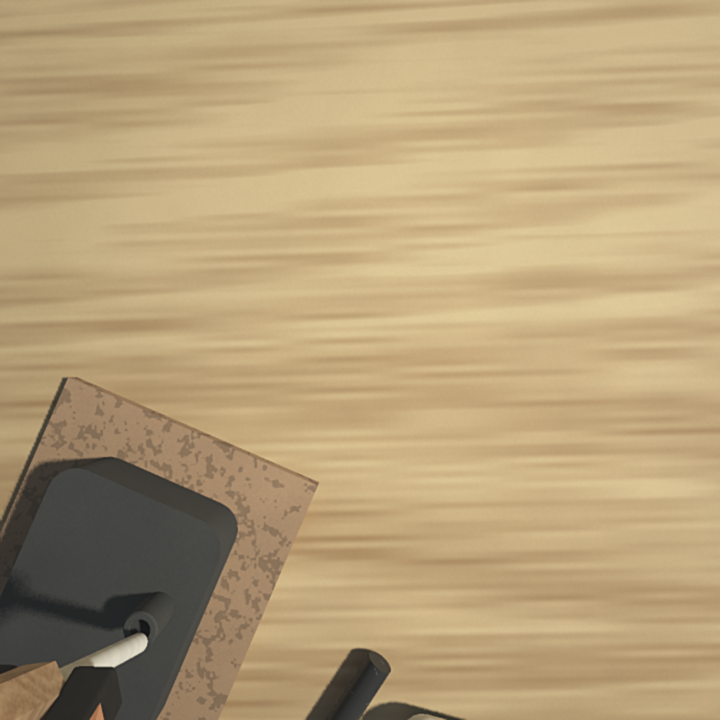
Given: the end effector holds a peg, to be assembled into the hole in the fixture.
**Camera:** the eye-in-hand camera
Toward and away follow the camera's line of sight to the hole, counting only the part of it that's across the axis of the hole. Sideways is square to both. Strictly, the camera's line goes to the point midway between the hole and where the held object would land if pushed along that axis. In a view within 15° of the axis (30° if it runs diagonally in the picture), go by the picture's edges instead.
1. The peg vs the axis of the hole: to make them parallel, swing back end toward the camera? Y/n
No
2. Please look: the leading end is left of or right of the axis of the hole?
Right
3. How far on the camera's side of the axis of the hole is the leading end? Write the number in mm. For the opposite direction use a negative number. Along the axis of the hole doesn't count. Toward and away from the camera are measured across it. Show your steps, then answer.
Leading end at (138, 643), hole at (139, 630)
Gap along the axis ≈ 0.9 mm
Pushed straight in, it lands at (139, 641)
Its miss has a component of 8.0 px away from the camera
Scale that way ≈ 4.14 px/mm
Offset = 8.0 / 4.14 = 1.9 mm
Final answer: -1.9
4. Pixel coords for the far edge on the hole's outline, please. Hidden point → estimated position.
(132, 638)
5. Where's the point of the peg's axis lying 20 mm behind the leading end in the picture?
(96, 664)
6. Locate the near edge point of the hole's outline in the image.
(146, 622)
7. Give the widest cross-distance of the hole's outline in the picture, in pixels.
21
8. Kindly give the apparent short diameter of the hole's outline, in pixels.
20
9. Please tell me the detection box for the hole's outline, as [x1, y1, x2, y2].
[129, 619, 149, 640]
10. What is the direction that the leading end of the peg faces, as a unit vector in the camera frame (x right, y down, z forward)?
[-0.01, 0.35, 0.94]
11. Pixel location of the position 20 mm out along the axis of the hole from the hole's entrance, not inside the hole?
(92, 684)
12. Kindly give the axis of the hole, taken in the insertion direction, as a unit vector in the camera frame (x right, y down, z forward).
[0.02, 0.02, 1.00]
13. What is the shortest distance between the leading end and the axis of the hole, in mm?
2.6
